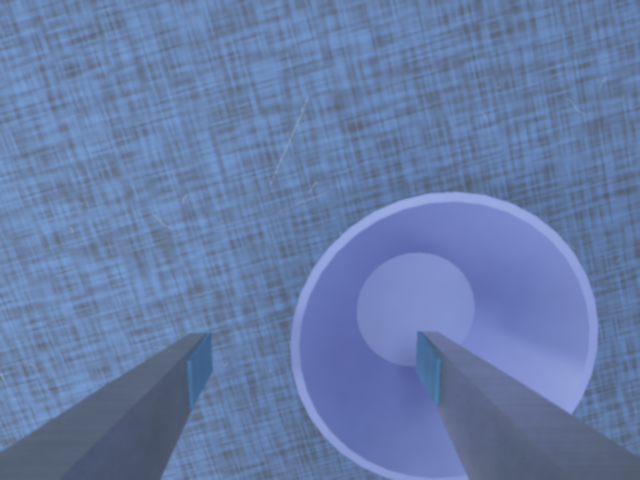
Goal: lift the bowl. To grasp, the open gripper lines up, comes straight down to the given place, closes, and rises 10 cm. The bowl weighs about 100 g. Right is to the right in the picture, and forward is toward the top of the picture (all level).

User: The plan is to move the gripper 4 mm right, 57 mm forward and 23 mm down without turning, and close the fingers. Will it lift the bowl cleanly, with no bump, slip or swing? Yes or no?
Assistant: No
